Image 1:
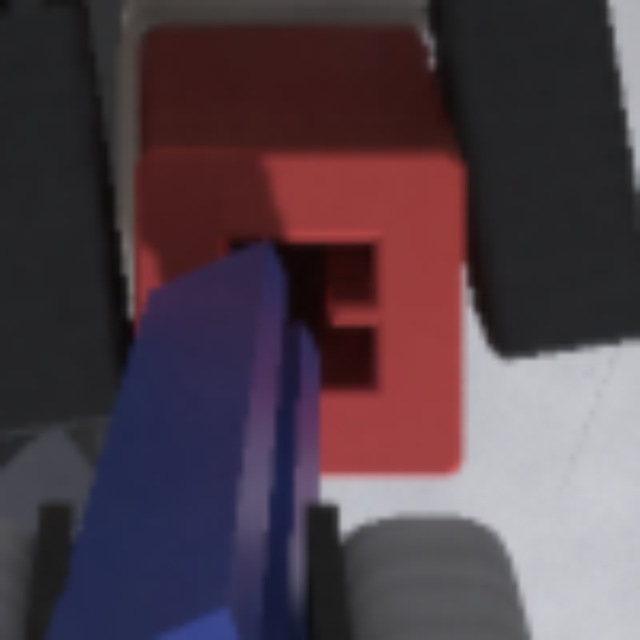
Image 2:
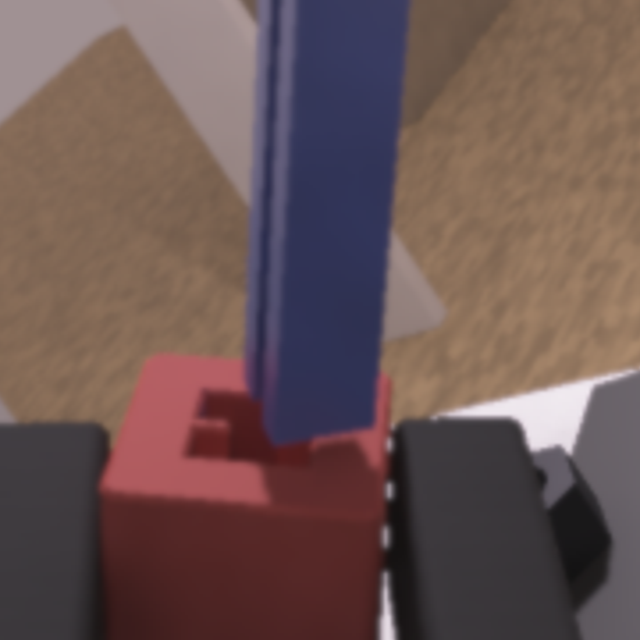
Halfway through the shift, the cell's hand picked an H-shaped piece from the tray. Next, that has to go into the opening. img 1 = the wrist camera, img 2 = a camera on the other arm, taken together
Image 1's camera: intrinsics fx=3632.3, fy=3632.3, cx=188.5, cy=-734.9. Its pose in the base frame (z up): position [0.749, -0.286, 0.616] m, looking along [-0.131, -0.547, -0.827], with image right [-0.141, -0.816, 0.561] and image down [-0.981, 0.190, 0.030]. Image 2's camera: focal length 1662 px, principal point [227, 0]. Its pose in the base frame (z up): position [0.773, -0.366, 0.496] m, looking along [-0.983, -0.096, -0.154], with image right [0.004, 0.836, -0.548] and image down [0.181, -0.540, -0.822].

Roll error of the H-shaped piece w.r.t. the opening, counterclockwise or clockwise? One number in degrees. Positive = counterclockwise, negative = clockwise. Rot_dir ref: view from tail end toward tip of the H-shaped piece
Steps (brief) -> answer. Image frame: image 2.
Across its tip, its midline runs from [257, 411] to [357, 396]
Matched to the opening, that would run from [255, 398] to [360, 409]
So it's rolled about 24° counterclockwise
Answer: 24
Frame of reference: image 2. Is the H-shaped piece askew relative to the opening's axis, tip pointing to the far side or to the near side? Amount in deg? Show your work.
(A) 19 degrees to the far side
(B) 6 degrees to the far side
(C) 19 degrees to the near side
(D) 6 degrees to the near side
If it were straight, the H-shaped piece would be seen about 58° from end-on
It's seen about 52° from end-on
Its tail end leans 58 - 52 = 6° to the near side, so its tip points to the far side
Answer: B
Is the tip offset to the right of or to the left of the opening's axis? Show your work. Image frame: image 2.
Tip at [307, 403], opening at [254, 426]
Gap along the axis ≈ 2.2 mm
Pushed straight in, it lands at [307, 430]
Its miss has a component of 53.0 px right
Scale that way ≈ 14.34 px/mm
Offset = 53.0 / 14.34 = 3.7 mm
Answer: right
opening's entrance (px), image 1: [300, 315]
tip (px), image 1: [234, 325]
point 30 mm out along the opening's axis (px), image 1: [319, 495]
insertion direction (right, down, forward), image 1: [0.00, 0.00, 1.00]
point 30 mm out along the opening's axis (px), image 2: [258, 20]
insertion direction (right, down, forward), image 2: [0.00, 0.95, 0.31]
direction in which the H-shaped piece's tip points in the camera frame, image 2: [-0.03, 0.91, 0.41]
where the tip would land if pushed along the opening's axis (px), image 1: [234, 314]
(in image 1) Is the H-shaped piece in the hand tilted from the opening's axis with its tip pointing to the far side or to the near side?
far side
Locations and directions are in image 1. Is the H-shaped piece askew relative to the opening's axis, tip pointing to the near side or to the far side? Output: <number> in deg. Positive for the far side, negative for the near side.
6
